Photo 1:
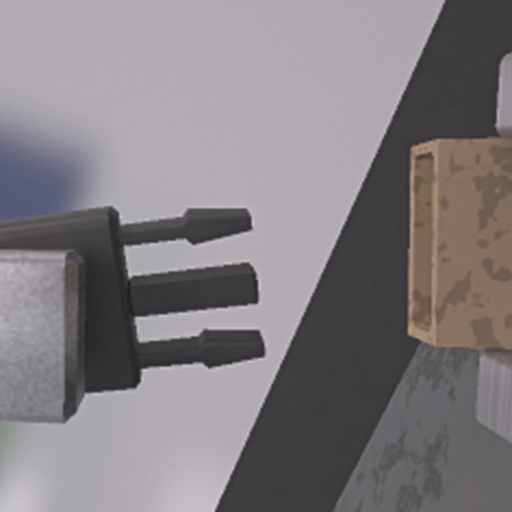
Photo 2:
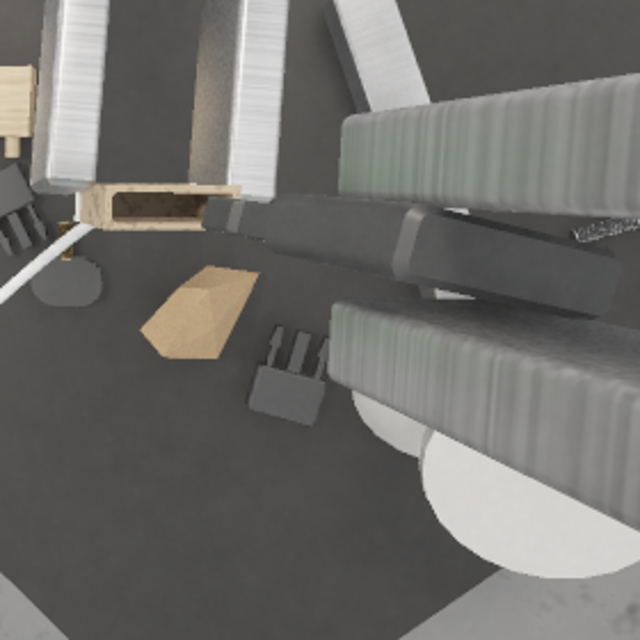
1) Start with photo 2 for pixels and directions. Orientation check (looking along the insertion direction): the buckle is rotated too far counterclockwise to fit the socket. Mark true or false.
False
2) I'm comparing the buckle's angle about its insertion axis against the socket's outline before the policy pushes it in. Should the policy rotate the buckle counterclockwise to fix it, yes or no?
Yes.
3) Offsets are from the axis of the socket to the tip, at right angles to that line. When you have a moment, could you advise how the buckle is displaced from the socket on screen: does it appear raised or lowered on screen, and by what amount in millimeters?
Lowered, 1 mm
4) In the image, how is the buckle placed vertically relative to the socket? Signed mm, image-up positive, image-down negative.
-1 mm
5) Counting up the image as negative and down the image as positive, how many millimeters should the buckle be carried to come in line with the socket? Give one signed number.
-1 mm
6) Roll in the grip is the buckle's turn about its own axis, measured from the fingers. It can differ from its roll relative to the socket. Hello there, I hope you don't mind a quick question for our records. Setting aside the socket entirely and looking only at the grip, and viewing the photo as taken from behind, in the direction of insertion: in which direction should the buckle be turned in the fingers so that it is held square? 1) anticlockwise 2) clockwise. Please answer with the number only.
1
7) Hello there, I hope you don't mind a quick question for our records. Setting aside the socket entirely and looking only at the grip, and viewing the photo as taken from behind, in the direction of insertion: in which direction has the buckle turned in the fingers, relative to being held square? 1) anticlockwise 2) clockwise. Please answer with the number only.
2
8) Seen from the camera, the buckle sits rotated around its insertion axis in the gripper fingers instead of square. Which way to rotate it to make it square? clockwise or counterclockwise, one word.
counterclockwise
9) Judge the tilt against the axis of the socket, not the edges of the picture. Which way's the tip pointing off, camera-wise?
Toward the camera.
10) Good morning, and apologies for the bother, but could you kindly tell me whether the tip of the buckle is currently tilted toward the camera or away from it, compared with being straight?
Toward
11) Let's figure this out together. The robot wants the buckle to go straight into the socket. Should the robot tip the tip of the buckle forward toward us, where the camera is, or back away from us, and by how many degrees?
Back away from us, 8.2 degrees.
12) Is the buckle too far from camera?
Yes
